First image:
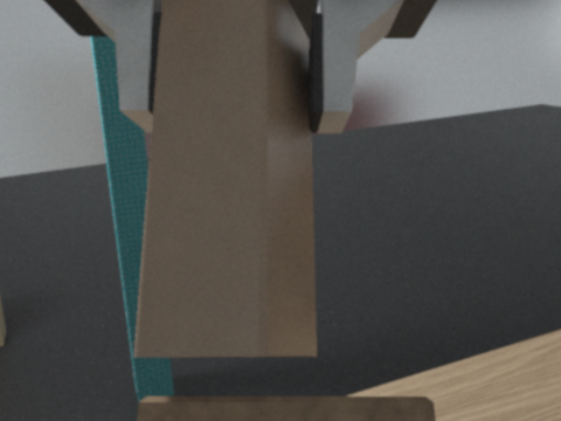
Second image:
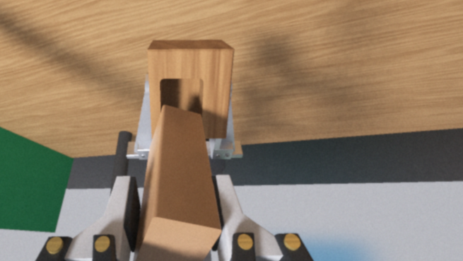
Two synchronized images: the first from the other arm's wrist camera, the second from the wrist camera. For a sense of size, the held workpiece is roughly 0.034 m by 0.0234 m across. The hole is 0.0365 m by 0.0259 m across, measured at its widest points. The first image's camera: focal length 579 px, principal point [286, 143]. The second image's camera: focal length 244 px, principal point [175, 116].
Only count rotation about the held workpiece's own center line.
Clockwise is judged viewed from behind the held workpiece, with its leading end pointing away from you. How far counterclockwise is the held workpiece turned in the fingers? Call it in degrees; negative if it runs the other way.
-17

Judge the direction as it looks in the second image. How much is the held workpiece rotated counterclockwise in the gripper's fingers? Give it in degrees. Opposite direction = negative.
-17
